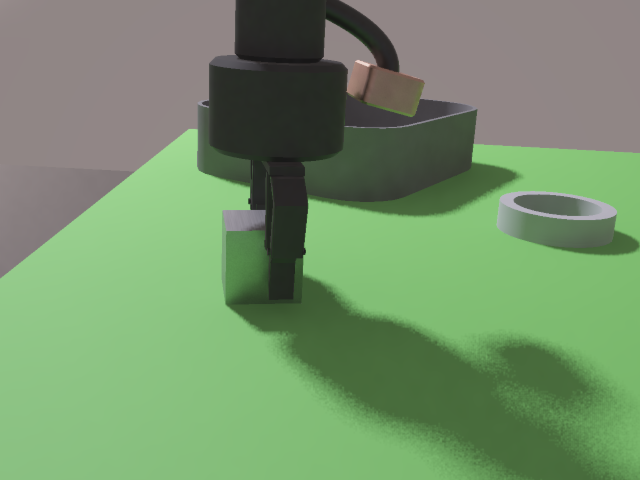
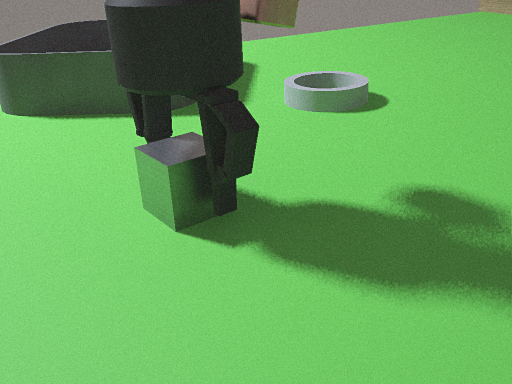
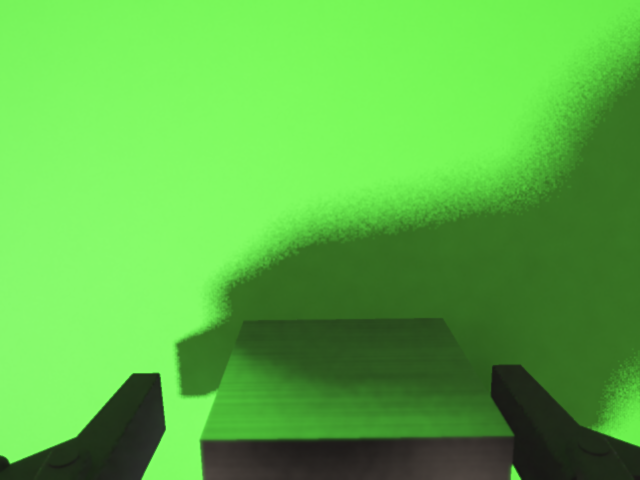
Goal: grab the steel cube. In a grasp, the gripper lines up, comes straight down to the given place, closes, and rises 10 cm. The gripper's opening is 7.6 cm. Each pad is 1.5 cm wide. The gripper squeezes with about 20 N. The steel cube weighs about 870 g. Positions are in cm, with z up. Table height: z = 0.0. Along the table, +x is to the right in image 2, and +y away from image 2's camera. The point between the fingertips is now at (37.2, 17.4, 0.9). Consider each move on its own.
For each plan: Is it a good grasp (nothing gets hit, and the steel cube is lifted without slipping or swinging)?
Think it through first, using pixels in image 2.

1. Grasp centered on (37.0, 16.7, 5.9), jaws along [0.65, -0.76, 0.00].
Open fingertips: (152, 121) and (213, 145)
Their height above the table: 5.9 cm
Way in: clear.
Between the pads: nothing. They close 1.1 cm short of it.
Answer: No.

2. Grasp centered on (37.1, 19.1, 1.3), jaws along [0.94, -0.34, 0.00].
Open fingertips: (150, 174) and (239, 183)
Their height above the table: 1.3 cm
Way in: clear.
The fingers overlap it by 3.5 cm from their tips.
They meet a corner or a slope.
That's too steep for friction to hold.
Answer: No.

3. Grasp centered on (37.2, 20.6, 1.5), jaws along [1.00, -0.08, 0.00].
Open fingertips: (149, 169) and (243, 169)
Their height above the table: 1.5 cm
Way in: clear.
The fingers overlap it by 3.3 cm from their tips.
They meet a corner or a slope.
That's too steep for friction to hold.
Answer: No.

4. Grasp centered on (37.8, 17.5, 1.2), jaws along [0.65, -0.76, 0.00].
Open fingertips: (173, 173) and (232, 204)
Their height above the table: 1.2 cm
Way in: clear.
The fingers overlap it by 3.6 cm from their tips.
Width at the pads: 4.8 cm
Once gripped, the pads press on it head-on.
Weight: about 870 g
Center of mass: (184, 179), 1.3 cm horizontally from the middle of where it's gripped
The pads can hold that.
Answer: Yes.

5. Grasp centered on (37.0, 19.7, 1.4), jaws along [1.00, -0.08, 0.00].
Open fingertips: (145, 174) and (241, 173)
Their height above the table: 1.4 cm
Way in: clear.
The fingers overlap it by 3.4 cm from their tips.
They meet a corner or a slope.
That's too steep for friction to hold.
Answer: No.

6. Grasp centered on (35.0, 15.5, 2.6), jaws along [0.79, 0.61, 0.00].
Open fingertips: (104, 200) and (202, 169)
Their height above the table: 2.6 cm
Way in: a finger hits the steel cube at (201, 136).
Answer: No.
